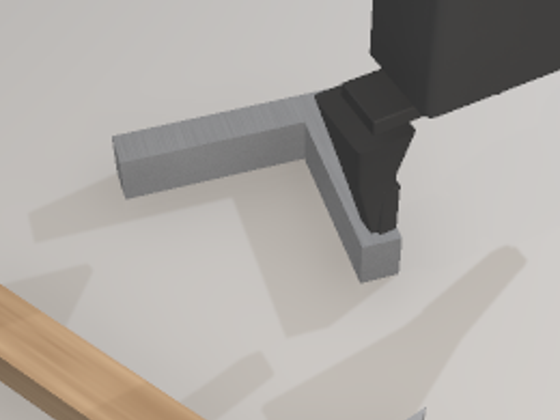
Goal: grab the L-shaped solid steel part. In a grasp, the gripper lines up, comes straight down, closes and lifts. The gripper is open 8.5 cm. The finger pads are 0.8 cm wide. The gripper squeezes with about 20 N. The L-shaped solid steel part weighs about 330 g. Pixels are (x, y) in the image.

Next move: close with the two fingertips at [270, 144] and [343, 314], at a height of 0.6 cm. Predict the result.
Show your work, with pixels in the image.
Way in: a finger hits the L-shaped solid steel part at [281, 115].
Answer: A finger hits the L-shaped solid steel part on the way in.
